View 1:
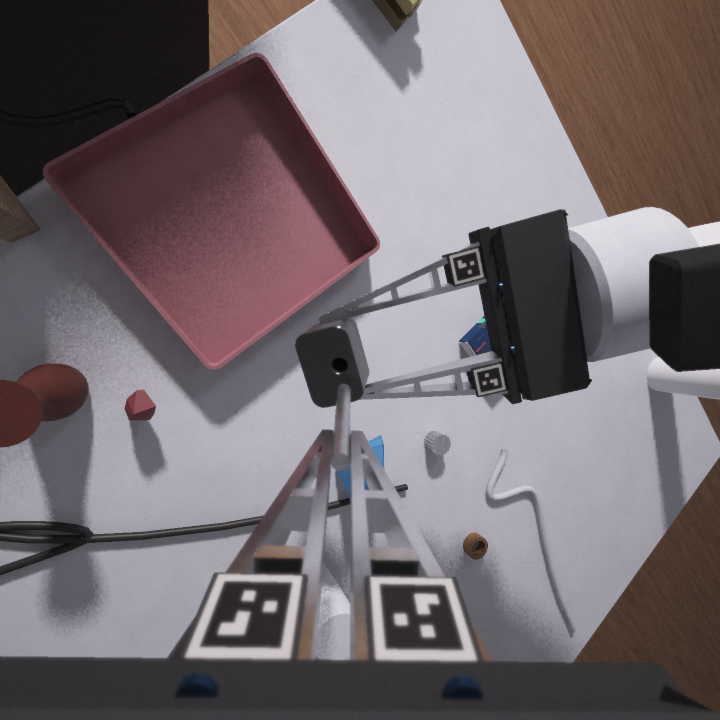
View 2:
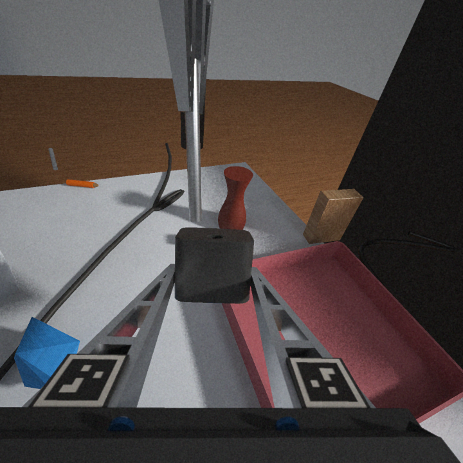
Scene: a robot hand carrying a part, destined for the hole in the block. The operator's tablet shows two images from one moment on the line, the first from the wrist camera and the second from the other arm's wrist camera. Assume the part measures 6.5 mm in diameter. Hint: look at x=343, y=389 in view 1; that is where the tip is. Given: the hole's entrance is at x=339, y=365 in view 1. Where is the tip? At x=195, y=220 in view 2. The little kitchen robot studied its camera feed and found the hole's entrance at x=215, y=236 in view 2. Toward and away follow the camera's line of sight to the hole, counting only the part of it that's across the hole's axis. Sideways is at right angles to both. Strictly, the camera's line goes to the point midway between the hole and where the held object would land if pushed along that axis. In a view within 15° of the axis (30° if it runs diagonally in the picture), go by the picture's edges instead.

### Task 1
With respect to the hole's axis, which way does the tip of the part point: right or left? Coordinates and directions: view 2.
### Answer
Right
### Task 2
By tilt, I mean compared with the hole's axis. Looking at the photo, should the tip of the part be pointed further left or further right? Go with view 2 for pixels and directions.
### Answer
It should be pointed further left.
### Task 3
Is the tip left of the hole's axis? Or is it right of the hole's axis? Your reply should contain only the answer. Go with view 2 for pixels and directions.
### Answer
Left
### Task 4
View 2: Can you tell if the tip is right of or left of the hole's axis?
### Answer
Left
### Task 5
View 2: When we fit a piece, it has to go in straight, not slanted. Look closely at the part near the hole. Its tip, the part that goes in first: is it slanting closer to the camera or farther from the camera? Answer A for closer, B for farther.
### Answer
B
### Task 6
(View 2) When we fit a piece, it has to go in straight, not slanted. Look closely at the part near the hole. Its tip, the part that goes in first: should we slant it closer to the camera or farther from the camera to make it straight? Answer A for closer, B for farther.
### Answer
A
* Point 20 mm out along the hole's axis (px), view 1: x=332, y=377
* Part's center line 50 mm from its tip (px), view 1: x=342, y=434
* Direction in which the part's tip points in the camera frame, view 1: [-0.03, -0.26, 0.96]
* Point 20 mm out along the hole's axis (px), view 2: x=217, y=198
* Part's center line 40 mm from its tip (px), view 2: x=192, y=138
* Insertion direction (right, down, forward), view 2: [-0.06, 0.97, 0.23]
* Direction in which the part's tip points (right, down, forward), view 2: [-0.02, 0.93, 0.36]
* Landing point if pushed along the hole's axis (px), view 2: x=195, y=235
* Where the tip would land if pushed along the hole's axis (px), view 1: x=346, y=384
